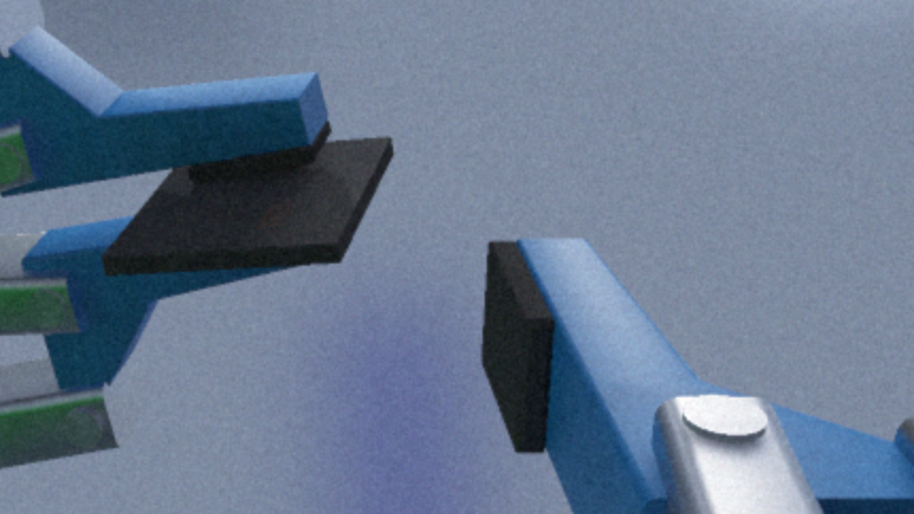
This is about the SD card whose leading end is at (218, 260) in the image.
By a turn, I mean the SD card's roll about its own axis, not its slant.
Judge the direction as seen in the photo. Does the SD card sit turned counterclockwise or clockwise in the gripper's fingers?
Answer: clockwise
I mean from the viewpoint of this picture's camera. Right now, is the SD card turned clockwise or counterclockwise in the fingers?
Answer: clockwise
